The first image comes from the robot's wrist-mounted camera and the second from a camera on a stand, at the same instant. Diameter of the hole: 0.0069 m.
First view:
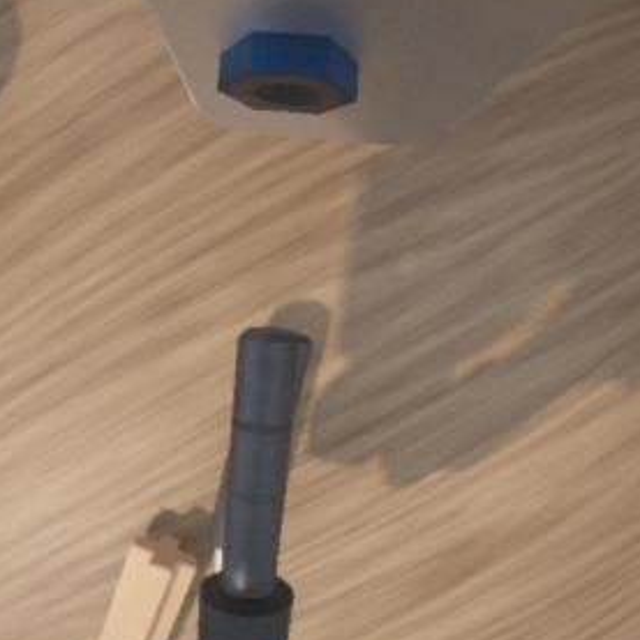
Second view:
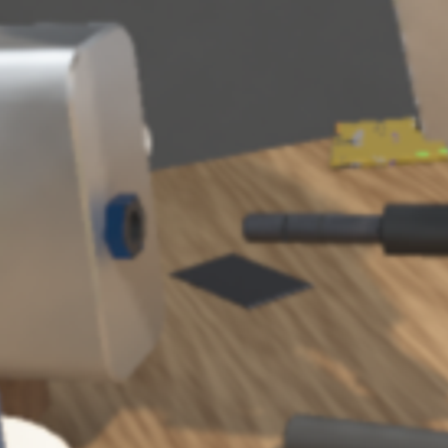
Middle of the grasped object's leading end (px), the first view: (269,329)
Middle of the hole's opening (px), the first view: (287,94)
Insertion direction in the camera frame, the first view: [0.08, -0.98, -0.17]
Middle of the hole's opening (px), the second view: (134,227)
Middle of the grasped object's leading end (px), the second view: (244,228)
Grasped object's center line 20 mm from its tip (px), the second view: (338,229)
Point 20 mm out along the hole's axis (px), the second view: (224,227)
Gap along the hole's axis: 24 mm
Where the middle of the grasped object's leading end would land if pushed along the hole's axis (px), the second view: (134,227)
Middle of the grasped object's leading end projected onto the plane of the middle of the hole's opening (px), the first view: (288,95)
